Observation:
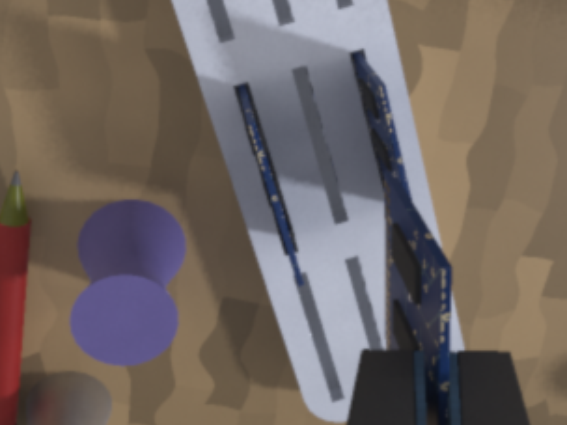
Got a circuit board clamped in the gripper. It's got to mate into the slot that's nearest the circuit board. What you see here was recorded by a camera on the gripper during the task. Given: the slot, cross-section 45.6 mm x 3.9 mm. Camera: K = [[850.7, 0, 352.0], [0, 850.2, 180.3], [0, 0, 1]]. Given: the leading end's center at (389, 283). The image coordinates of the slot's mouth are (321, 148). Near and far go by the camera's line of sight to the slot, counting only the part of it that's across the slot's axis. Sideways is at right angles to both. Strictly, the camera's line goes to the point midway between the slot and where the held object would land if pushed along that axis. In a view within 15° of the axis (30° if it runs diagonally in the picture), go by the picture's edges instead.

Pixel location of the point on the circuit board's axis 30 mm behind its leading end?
(435, 384)
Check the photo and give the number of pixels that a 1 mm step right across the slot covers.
3.8
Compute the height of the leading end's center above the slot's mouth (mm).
78.4 mm
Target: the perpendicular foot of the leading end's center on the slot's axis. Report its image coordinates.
(389, 298)
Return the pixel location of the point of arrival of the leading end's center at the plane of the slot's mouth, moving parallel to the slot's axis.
(321, 137)
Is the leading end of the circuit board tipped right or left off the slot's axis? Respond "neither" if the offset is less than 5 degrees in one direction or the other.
neither
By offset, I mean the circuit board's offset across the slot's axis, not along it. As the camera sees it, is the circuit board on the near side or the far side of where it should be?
the near side
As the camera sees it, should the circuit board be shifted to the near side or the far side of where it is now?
the far side
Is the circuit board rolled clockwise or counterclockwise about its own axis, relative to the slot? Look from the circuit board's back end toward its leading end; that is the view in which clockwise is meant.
clockwise
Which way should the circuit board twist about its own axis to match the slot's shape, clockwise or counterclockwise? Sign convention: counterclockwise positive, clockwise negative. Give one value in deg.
12
